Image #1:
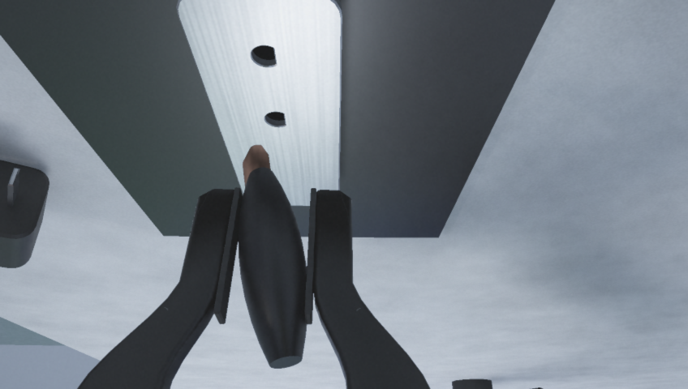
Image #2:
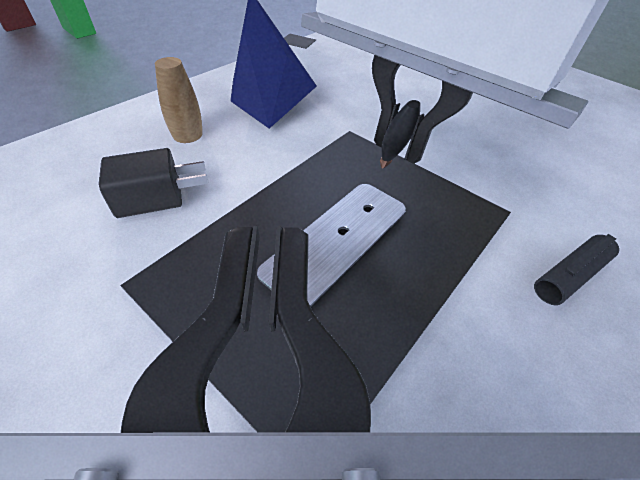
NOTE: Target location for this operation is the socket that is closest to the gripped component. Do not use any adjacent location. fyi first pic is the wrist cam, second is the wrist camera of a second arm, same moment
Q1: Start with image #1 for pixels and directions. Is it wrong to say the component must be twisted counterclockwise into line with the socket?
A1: No
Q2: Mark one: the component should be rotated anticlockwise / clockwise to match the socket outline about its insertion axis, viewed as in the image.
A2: anticlockwise
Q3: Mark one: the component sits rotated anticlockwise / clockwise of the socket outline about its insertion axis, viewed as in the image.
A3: clockwise
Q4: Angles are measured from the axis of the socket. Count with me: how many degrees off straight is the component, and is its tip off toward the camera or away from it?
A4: 4 degrees, away from the camera.
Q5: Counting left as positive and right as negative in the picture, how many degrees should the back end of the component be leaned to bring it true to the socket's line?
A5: 11°
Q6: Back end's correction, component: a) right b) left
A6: b
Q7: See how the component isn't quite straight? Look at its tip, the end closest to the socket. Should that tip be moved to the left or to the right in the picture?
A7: Right
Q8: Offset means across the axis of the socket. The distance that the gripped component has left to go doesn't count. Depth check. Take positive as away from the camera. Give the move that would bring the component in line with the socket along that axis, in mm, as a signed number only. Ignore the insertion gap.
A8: +5.2
